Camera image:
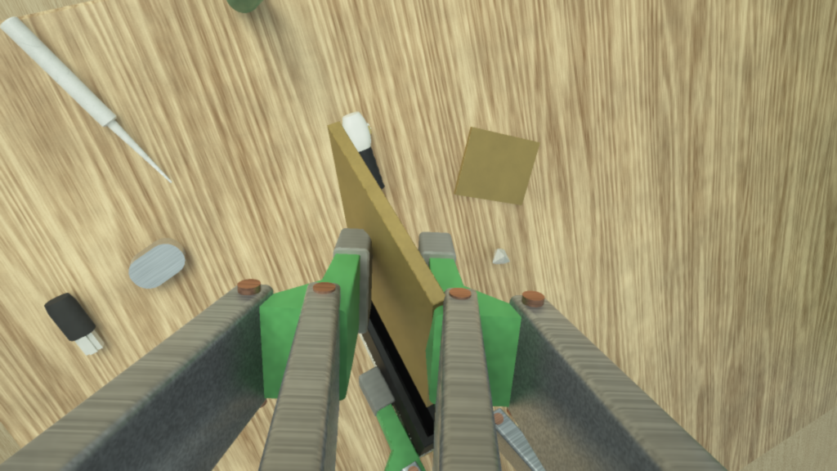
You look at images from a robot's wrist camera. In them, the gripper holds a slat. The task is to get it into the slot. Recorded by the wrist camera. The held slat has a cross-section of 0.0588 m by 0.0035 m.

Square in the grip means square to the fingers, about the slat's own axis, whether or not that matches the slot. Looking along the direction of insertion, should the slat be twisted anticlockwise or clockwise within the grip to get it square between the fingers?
clockwise
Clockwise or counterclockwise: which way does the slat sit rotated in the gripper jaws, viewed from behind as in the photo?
Counterclockwise
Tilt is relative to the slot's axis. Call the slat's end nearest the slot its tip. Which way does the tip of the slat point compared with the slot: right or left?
Right
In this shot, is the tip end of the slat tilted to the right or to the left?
It's tilted to the right.
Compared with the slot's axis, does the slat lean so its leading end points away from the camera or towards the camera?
Towards
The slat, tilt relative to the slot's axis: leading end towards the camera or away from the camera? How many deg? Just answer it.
Towards, 5°
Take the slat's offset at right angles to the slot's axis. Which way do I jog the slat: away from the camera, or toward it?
toward
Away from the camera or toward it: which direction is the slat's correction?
Toward the camera.
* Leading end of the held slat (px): [392, 329]
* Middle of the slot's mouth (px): [397, 361]
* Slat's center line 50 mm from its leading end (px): [384, 251]
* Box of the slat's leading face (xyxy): [354, 263, 436, 407]
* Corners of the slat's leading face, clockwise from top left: [354, 266], [363, 263], [436, 402], [426, 407]
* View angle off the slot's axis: 15°
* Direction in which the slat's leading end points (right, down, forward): [0.00, 0.57, 0.82]
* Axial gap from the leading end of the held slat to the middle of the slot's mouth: 25.7 mm
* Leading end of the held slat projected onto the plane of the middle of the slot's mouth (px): [391, 350]
